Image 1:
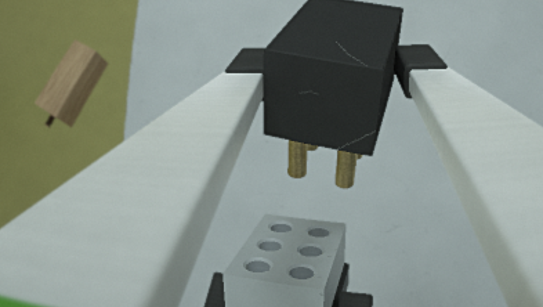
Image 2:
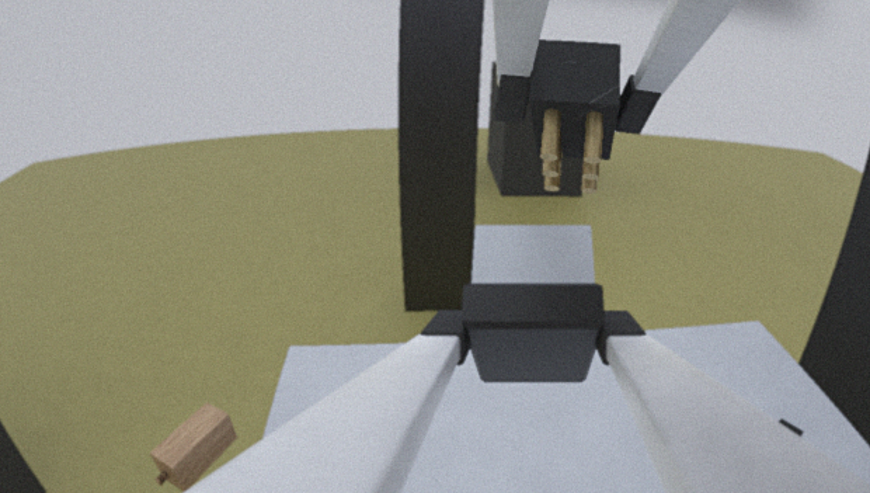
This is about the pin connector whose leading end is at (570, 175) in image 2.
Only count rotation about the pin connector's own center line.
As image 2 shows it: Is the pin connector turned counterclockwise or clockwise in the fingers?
Counterclockwise
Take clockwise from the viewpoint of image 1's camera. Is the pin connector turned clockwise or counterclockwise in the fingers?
Clockwise
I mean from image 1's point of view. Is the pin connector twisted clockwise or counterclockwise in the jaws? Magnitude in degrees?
13.7° clockwise
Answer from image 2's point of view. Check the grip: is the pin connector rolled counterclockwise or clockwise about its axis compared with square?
Counterclockwise
